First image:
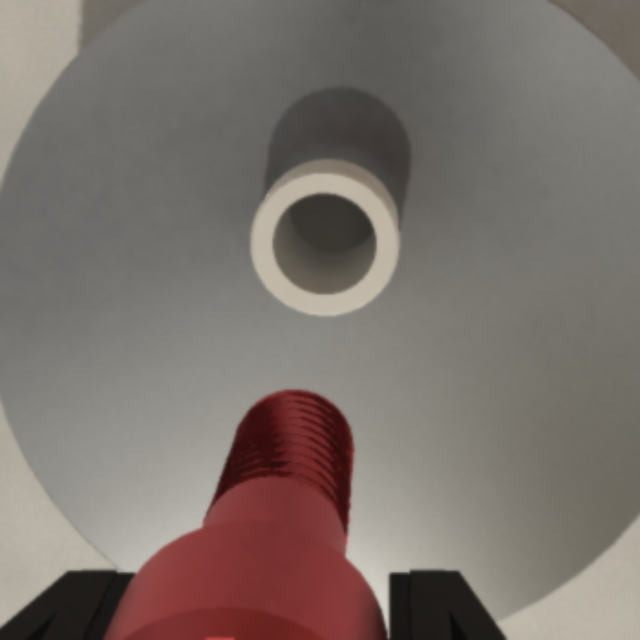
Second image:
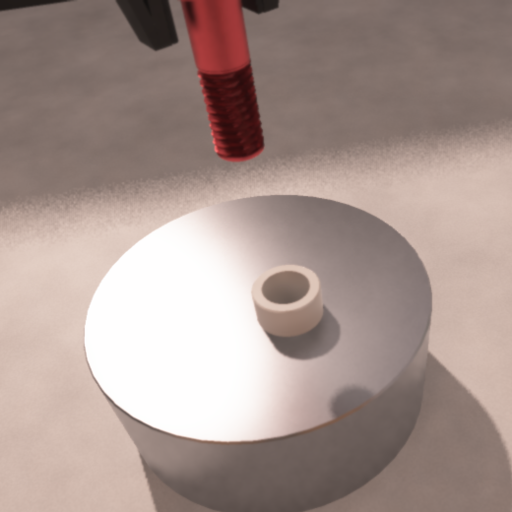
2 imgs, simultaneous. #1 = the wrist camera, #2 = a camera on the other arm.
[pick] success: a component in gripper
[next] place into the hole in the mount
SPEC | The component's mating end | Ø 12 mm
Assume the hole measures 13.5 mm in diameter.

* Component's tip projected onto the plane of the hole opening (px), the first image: x=318, y=334
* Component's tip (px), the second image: x=240, y=149

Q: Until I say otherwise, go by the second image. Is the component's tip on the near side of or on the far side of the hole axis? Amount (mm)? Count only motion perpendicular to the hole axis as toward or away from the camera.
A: Far side, 11 mm
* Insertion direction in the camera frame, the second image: [0.07, 0.64, 0.76]
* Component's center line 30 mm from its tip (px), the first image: x=258, y=611
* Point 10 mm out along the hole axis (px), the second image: x=281, y=258
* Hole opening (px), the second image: x=285, y=287
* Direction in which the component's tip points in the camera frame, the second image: [0.07, 0.64, 0.76]
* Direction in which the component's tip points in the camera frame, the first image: [0.00, -0.18, 0.98]
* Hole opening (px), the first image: x=324, y=244
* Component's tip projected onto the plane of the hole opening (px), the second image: x=263, y=264

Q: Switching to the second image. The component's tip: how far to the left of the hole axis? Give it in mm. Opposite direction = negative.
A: 5

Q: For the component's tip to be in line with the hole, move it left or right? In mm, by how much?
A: Right, 5 mm
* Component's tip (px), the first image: x=295, y=443
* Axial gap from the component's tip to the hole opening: 36 mm

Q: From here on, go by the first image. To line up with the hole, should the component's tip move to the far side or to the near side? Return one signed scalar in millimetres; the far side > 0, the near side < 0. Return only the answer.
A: -12
